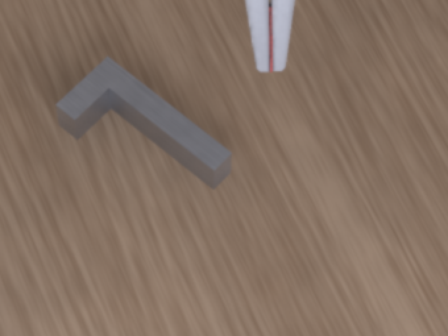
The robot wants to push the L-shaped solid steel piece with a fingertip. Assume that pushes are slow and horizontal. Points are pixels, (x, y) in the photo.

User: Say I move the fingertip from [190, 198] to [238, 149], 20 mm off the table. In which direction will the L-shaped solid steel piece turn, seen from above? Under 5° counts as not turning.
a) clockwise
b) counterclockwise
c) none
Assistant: b
